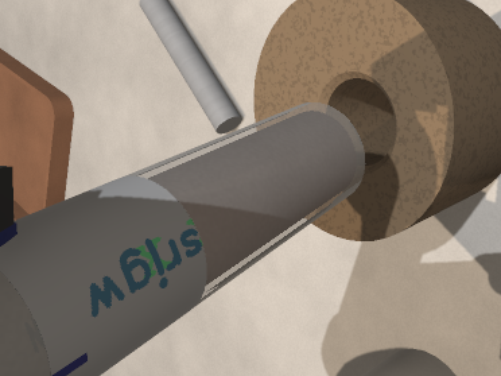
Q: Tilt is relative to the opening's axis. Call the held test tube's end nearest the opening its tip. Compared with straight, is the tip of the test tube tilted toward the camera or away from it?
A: The tip is tilted 5° away from the camera.
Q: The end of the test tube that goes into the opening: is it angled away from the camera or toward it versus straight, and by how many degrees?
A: Away from the camera, 5°
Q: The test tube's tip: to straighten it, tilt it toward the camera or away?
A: Toward, by 5°.
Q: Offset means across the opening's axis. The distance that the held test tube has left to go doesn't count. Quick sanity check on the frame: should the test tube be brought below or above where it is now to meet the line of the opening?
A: Above
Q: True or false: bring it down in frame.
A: False
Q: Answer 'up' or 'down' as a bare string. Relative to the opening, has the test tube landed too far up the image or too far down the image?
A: down
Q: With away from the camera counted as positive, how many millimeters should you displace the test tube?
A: 12 mm
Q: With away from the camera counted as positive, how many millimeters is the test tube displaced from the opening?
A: -12 mm
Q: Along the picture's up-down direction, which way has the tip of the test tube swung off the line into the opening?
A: Upward
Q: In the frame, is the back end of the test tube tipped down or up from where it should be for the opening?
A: down
